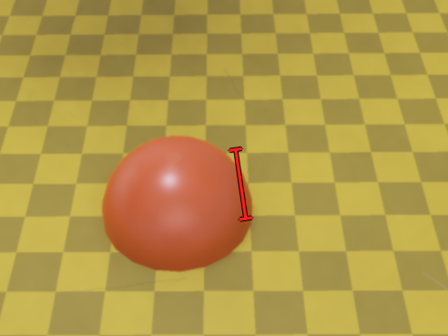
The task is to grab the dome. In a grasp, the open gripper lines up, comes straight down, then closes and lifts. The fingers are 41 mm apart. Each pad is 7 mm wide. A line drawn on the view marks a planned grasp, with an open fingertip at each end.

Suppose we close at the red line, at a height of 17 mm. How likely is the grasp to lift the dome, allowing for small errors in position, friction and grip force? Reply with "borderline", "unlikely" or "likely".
unlikely
